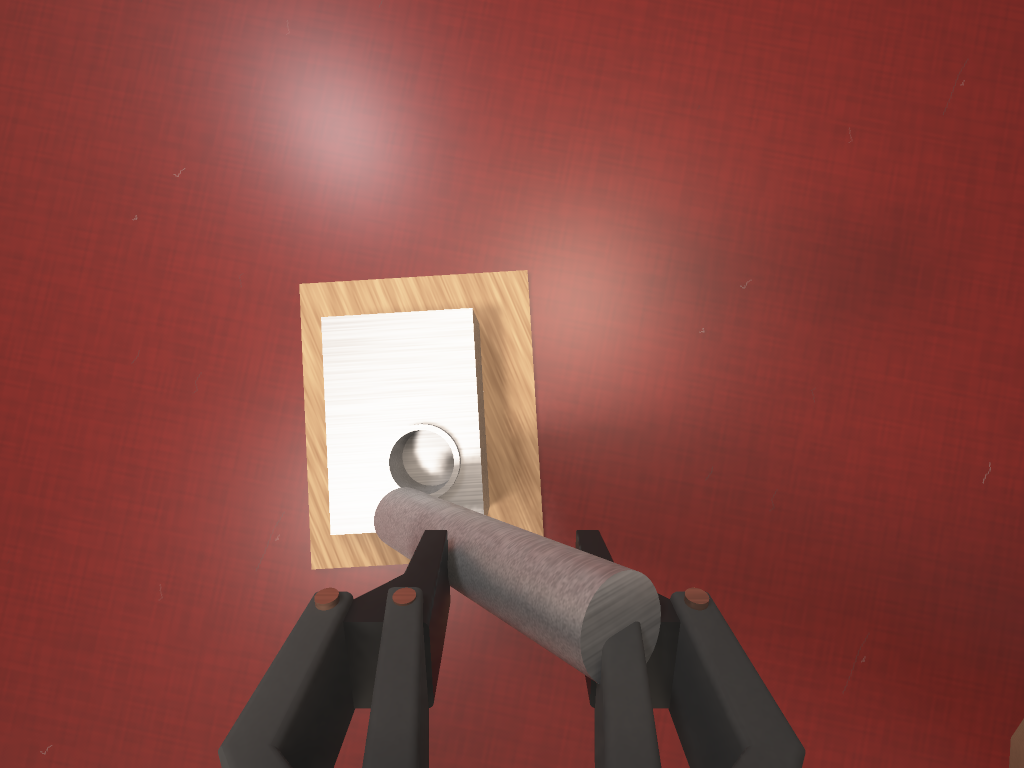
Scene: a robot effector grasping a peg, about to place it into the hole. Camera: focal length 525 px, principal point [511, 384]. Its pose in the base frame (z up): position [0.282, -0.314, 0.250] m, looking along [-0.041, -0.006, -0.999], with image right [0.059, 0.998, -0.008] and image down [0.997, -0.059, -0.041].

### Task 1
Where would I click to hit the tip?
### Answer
[402, 516]
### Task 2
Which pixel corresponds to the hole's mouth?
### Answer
[421, 462]
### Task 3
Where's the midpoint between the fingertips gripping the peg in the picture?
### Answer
[511, 567]
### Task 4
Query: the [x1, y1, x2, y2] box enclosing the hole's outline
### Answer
[389, 430, 453, 495]
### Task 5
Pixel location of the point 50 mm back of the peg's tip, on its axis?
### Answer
[476, 553]
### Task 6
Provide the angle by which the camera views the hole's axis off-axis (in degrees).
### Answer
12 degrees
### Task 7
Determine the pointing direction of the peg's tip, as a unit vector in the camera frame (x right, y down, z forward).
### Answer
[-0.56, 0.02, 0.83]
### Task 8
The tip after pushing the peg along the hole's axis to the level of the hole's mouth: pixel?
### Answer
[415, 504]
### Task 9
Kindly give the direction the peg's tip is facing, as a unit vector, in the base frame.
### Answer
[-0.05, -0.56, -0.83]
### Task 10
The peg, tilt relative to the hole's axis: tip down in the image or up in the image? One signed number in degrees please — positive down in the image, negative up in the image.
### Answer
-1
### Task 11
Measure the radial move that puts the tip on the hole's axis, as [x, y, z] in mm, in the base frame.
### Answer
[-15.9, 3.2, 0.0]
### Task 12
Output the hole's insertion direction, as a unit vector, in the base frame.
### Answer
[0.00, 0.00, -1.00]
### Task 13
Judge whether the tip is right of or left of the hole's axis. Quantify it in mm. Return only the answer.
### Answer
left, 2.3 mm
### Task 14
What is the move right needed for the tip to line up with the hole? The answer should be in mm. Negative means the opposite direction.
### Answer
2.3
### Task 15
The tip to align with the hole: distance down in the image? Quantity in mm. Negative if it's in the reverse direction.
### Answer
-16.1
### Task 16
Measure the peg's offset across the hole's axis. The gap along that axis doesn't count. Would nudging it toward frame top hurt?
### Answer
No
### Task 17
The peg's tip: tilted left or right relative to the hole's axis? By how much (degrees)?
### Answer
left, 34 degrees
